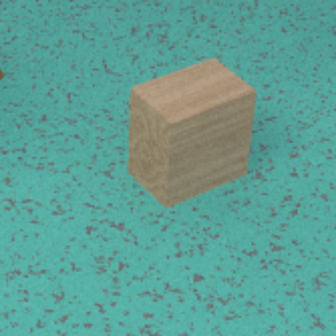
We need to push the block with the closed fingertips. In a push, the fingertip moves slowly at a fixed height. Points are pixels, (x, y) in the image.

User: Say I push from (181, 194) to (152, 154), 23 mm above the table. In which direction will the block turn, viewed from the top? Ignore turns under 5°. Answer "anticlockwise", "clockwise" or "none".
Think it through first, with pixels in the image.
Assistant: In the image, it goes mostly up.
The center of mass is at (190, 132). Projected to the push's height, it's at (189, 140).
The push's line passes left of the center of mass.
Pushing up, left of the center of mass, turns it clockwise.
Answer: clockwise
